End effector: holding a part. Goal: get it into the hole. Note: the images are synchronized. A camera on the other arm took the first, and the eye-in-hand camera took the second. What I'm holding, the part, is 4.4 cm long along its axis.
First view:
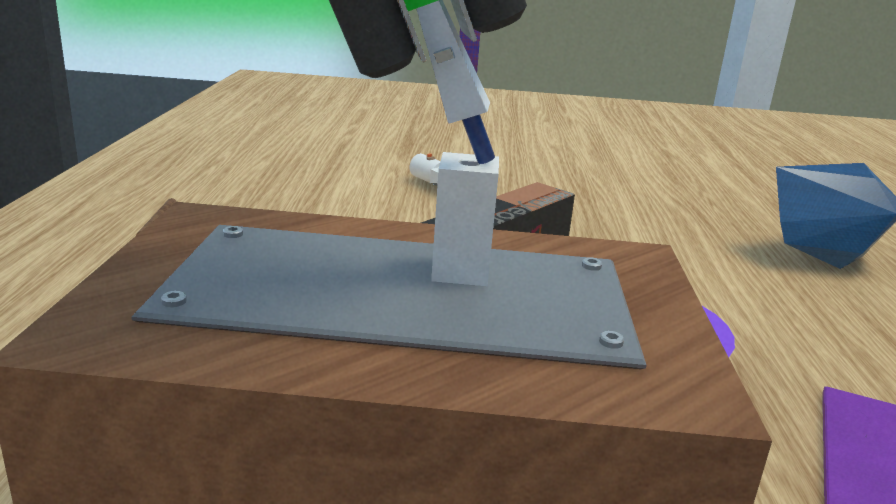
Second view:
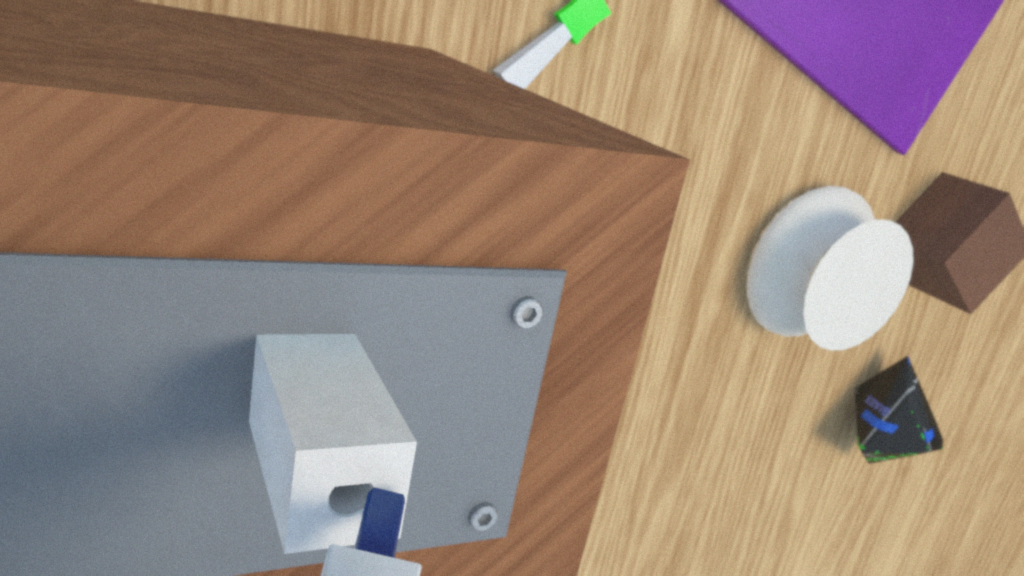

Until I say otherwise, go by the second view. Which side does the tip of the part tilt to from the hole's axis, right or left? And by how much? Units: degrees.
right, 24°

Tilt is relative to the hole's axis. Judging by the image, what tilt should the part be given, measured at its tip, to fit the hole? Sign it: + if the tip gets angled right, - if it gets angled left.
-24°

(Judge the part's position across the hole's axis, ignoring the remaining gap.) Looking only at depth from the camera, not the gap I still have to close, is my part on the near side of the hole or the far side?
It's on the far side.

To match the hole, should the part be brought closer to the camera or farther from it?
Closer

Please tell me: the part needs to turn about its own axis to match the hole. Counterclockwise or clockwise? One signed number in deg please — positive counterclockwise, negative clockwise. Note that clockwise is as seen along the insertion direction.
5

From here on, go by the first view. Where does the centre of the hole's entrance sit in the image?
[469, 162]

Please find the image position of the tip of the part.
[486, 159]

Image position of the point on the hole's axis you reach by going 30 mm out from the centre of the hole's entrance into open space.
[482, 3]

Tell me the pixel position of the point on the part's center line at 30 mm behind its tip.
[432, 11]

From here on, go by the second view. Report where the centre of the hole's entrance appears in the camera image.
[351, 497]

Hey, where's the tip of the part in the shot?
[386, 498]

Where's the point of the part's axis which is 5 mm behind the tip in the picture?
[378, 535]

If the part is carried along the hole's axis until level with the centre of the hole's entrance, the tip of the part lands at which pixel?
[383, 493]

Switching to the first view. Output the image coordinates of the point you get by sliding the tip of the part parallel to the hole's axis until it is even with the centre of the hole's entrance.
[486, 163]

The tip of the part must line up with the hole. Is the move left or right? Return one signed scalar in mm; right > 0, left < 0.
-3

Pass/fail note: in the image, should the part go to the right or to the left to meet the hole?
To the left
